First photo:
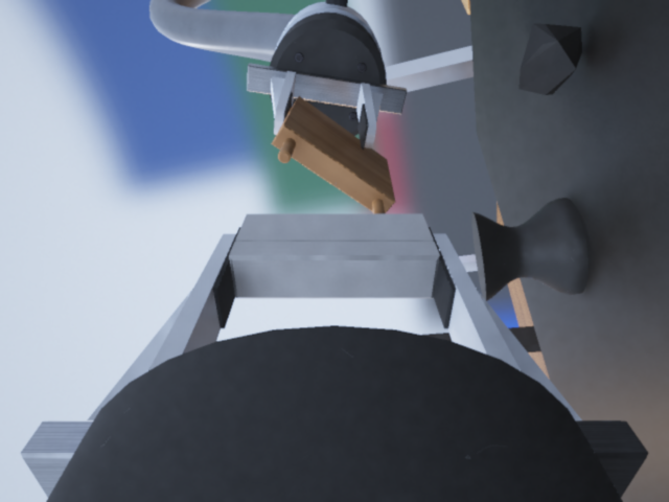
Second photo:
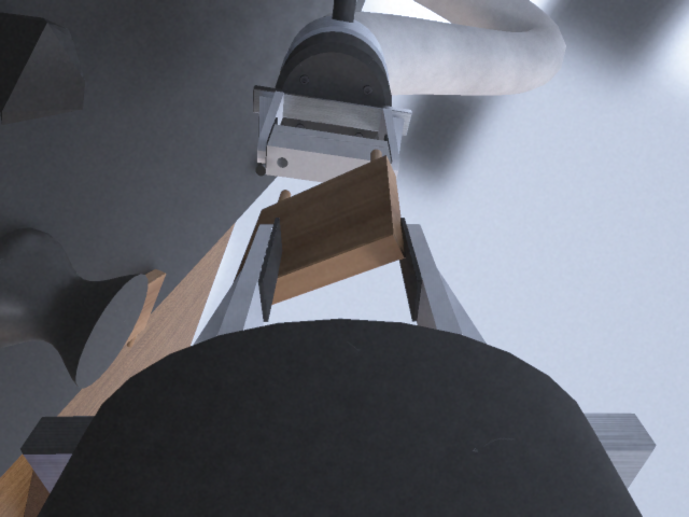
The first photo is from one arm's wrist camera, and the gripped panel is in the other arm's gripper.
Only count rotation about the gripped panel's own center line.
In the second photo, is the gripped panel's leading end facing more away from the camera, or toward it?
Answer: away

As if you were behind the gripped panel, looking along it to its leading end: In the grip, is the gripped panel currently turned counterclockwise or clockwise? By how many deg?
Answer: 27 degrees counterclockwise

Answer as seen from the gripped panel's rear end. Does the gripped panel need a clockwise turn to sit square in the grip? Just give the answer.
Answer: yes
